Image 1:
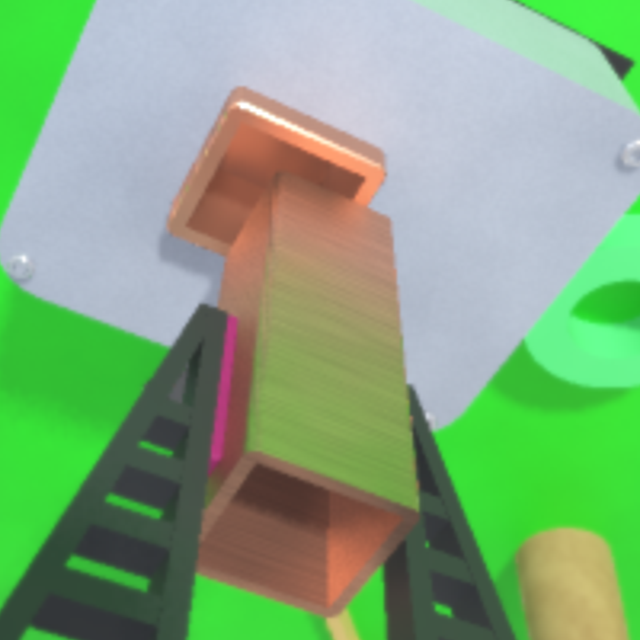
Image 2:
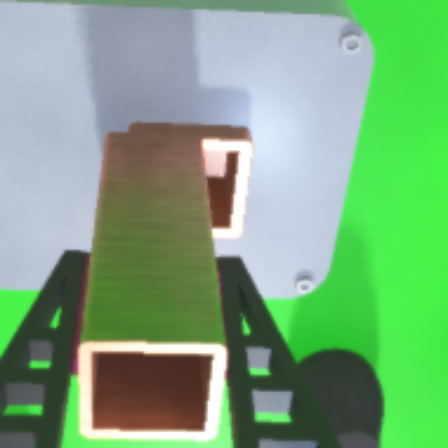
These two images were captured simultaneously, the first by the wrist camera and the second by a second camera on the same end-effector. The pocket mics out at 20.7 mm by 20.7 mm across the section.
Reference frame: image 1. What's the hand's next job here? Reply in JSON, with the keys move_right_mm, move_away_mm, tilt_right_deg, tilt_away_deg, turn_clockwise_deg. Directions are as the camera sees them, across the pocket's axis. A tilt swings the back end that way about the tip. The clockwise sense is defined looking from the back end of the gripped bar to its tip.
{"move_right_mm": -5.3, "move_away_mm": -6.8, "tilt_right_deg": 1, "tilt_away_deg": 0, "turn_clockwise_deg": 0}

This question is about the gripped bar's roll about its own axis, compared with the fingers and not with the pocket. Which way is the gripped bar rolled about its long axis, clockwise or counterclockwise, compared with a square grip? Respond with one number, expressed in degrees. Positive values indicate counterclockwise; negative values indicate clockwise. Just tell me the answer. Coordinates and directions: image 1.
0
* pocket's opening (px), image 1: (274, 202)
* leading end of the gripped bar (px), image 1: (307, 242)
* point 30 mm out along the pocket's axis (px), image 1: (264, 336)
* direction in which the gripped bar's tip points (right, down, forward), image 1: [0.01, -0.47, 0.88]
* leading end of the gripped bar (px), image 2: (152, 173)
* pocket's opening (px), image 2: (187, 189)
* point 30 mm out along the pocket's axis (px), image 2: (192, 293)
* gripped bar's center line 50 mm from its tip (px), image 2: (150, 373)
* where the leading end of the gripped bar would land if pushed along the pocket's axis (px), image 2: (152, 172)
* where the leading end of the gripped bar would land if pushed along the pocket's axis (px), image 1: (307, 240)
